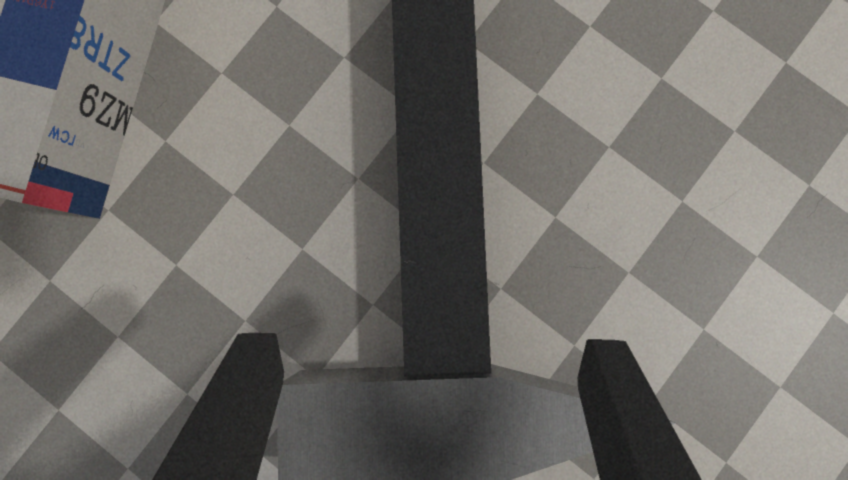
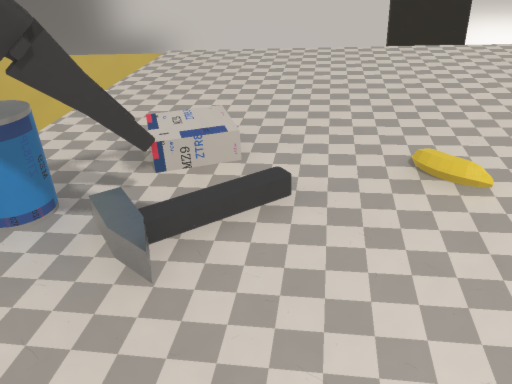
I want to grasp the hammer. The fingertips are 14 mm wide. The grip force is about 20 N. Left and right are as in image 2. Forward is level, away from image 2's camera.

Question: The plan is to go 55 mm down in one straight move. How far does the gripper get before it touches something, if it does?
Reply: All the way
